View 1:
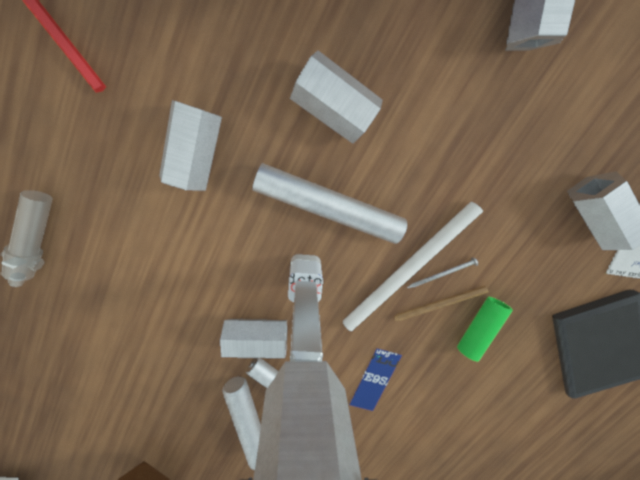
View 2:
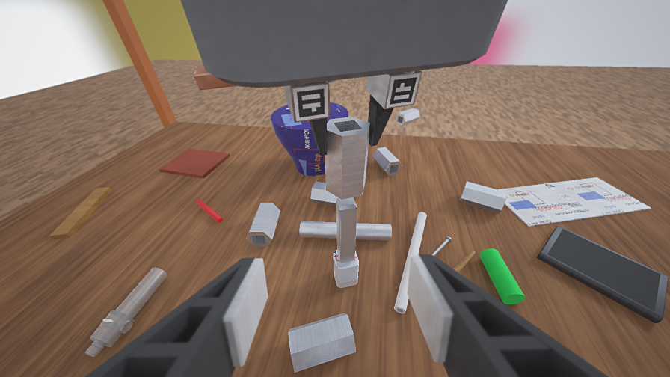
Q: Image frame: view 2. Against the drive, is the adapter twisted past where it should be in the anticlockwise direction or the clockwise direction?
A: anticlockwise
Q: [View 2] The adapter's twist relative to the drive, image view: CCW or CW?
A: CCW
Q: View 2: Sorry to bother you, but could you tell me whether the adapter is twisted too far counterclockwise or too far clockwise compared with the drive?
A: Counterclockwise
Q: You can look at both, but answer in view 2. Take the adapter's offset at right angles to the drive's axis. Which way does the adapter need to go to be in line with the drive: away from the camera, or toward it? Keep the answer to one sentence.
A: It needs to go toward the camera.
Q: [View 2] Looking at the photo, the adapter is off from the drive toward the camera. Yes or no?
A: No
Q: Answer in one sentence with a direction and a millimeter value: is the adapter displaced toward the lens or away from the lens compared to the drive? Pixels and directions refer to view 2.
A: It is displaced 1.5 mm away from the lens.
